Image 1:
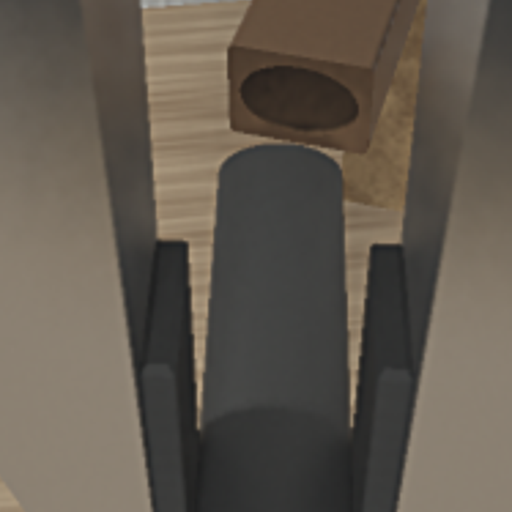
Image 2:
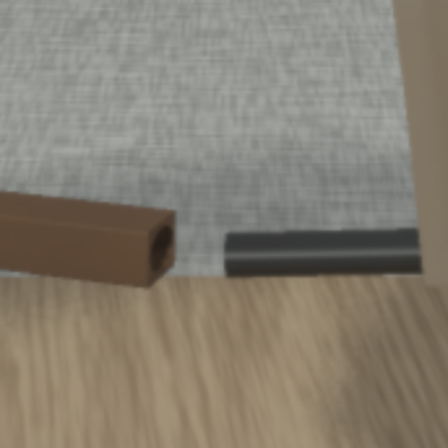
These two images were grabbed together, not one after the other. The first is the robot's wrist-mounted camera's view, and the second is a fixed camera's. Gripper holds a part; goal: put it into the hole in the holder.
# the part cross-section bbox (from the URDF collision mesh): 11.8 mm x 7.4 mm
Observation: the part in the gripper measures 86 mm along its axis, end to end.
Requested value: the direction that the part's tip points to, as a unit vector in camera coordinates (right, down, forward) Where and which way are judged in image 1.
[0.02, -0.77, 0.63]
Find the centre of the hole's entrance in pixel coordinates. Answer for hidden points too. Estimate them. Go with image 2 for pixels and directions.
(161, 249)
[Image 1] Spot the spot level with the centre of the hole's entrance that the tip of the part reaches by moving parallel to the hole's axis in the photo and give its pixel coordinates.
(309, 104)
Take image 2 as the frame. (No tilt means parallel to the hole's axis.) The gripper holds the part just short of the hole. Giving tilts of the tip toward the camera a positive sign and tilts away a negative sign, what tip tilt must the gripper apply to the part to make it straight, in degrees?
-12.6°
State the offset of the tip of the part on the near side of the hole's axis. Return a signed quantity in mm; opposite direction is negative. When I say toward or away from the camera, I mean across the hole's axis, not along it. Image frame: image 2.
-1.1
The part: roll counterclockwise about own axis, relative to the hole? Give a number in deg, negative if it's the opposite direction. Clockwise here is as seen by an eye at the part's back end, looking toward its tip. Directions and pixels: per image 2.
0.0
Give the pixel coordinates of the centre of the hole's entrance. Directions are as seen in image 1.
(298, 101)
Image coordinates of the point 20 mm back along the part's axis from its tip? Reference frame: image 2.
(345, 252)
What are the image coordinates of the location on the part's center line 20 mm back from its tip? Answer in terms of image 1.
(277, 323)
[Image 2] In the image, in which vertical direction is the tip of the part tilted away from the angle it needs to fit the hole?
Down
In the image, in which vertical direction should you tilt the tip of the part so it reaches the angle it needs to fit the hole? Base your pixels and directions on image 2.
Up
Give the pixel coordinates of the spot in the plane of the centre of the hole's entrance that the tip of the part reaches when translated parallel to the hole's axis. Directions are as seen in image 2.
(164, 247)
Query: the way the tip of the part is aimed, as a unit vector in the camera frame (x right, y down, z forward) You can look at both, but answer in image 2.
[-0.98, 0.02, 0.21]
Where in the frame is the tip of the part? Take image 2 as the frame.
(226, 255)
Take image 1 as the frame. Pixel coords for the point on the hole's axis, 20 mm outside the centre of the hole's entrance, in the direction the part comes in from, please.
(242, 235)
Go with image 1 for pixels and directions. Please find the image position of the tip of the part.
(280, 176)
